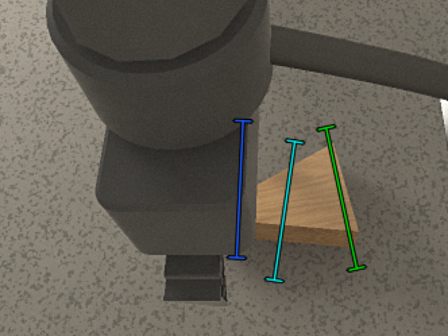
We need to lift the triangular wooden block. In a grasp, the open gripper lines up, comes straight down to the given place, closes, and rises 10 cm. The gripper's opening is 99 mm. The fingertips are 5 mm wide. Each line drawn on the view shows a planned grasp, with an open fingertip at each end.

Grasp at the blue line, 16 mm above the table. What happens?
It's held firmly, and lifts cleanly.
